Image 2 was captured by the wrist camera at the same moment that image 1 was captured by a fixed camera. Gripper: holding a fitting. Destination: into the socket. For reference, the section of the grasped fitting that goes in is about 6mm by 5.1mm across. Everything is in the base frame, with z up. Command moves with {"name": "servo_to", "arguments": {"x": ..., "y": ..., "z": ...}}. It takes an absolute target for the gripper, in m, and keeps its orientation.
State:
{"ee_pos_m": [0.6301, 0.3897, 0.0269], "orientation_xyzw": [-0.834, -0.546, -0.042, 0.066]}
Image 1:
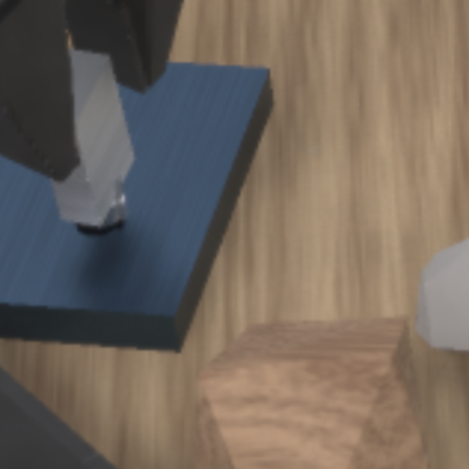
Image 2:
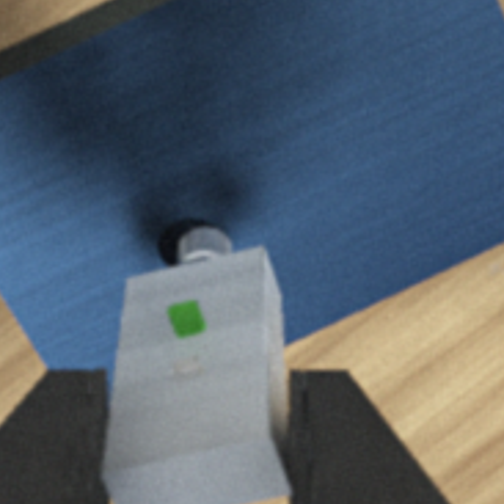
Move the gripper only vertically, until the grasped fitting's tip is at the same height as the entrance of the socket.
{"name": "servo_to", "arguments": {"x": 0.6301, "y": 0.3897, "z": 0.0264}}
